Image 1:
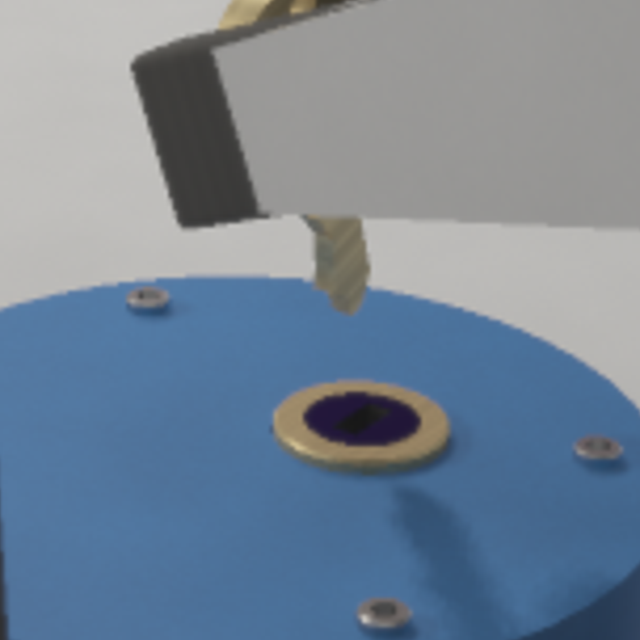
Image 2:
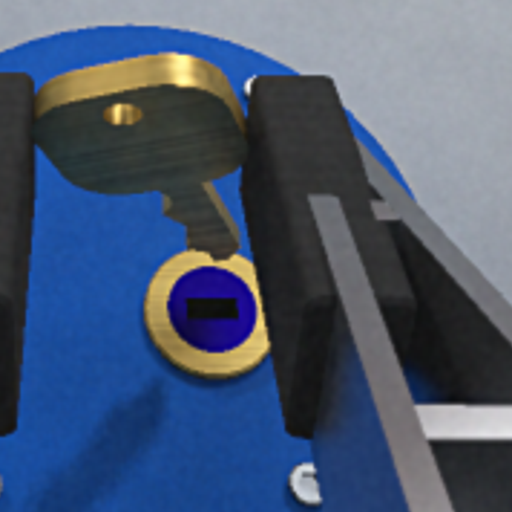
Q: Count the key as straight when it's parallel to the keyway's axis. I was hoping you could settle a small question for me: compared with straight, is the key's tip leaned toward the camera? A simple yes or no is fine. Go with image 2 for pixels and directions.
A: No
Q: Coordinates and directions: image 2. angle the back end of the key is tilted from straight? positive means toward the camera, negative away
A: +8°
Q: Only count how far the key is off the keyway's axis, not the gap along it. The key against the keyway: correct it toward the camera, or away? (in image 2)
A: toward the camera
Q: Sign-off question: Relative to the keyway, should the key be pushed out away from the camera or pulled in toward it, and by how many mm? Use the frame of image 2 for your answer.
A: In toward the camera, 2.5 mm
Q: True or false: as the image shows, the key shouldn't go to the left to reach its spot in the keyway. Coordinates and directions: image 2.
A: True
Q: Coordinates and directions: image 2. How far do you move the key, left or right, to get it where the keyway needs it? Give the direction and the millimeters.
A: 0.8 mm right
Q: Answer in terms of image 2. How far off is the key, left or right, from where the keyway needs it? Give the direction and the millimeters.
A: 0.8 mm left
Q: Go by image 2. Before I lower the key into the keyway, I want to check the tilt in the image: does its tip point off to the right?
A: Yes
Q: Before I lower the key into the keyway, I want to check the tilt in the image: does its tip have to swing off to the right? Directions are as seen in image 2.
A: No
